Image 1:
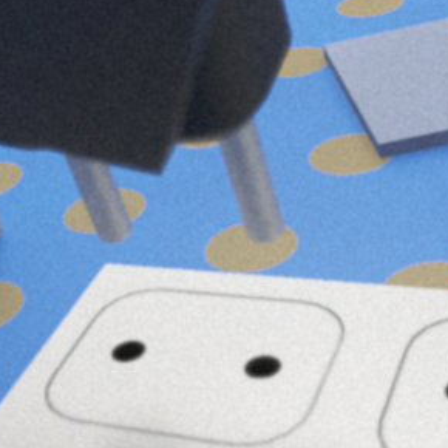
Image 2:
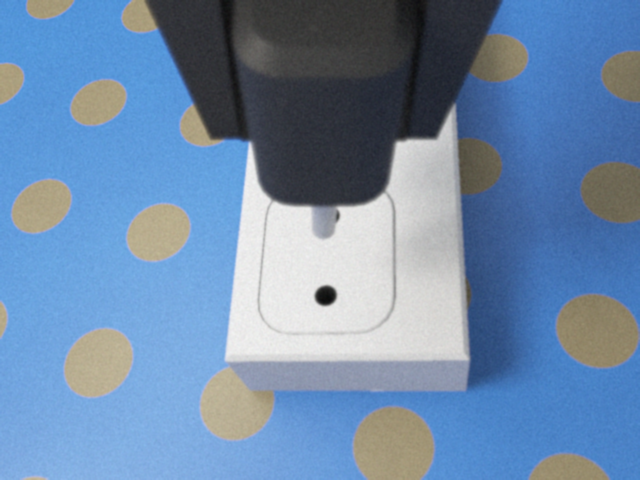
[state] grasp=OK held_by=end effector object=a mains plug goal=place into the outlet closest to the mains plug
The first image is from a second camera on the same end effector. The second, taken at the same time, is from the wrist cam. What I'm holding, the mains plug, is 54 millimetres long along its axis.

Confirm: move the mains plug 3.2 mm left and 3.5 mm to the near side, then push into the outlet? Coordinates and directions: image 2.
No. Tilt the mains plug's tail end 7.4° left and 5.0° to the far side, pivoting on its tip. Twist it 2.2° clockwise, as seen from its tail end. Then make that move, and slide it straight in.
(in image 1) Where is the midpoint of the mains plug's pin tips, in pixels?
[189, 234]
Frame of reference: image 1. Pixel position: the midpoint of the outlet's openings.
[193, 358]
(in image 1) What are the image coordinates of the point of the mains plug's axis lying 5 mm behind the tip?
[177, 201]
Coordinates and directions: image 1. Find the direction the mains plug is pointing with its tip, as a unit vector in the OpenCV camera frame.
[0.30, 0.73, 0.61]
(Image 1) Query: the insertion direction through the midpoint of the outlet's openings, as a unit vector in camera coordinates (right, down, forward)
[0.20, 0.82, 0.53]
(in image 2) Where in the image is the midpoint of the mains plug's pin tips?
[323, 184]
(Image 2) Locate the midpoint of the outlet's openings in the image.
[327, 254]
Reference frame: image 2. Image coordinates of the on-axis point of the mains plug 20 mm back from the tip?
[323, 124]
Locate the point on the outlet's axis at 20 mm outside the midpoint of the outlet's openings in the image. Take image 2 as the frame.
[312, 207]
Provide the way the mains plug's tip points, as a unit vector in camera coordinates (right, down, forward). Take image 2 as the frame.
[0.00, 0.42, 0.91]
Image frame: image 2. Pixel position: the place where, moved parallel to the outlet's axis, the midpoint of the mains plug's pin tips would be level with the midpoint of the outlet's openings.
[337, 236]
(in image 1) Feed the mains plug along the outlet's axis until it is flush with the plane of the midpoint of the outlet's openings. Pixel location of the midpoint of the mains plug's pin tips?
[218, 372]
